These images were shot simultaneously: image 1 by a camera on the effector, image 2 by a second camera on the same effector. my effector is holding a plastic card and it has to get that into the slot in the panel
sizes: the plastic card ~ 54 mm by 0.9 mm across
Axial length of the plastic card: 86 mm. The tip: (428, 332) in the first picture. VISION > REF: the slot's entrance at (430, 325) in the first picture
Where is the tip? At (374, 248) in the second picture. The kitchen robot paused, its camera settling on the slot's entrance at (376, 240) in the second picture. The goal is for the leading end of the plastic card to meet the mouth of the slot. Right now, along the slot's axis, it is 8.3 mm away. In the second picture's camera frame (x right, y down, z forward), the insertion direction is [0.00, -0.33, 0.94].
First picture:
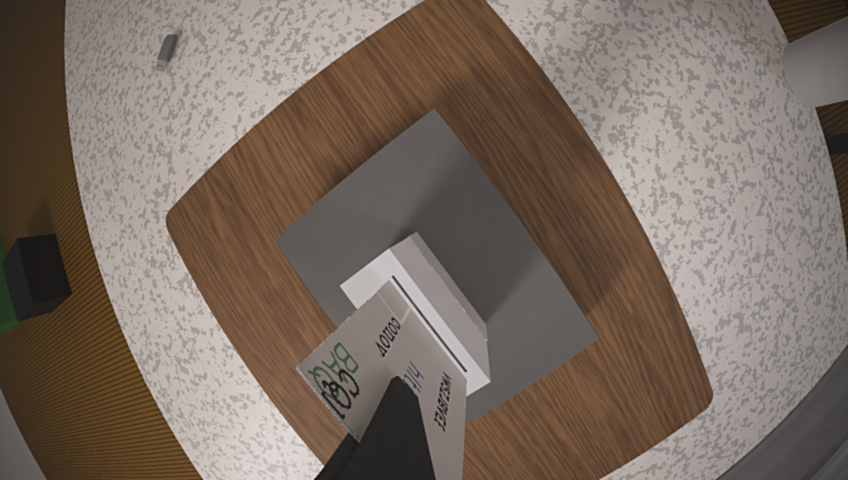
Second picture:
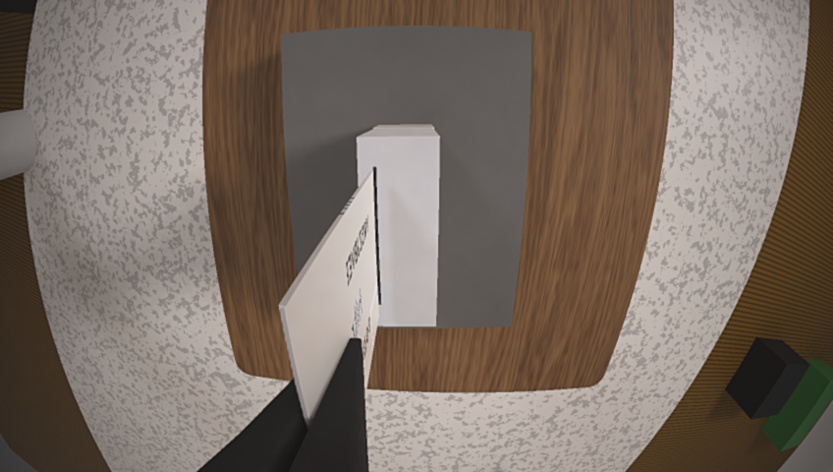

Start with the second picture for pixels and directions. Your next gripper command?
It's lined up and straight, so guide it straight in.
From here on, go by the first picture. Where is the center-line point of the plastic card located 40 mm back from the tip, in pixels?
(414, 373)
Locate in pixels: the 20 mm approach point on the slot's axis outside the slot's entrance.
(424, 342)
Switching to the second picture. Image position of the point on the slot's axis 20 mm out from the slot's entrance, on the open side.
(370, 262)
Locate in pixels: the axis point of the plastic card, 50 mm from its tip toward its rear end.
(351, 329)
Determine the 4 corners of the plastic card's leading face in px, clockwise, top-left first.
(370, 175), (373, 175), (378, 312), (376, 312)
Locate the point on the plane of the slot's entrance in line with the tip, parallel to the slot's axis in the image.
(376, 240)
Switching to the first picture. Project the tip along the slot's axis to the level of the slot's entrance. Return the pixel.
(430, 325)
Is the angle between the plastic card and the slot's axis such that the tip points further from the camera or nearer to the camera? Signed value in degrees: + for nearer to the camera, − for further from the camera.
0
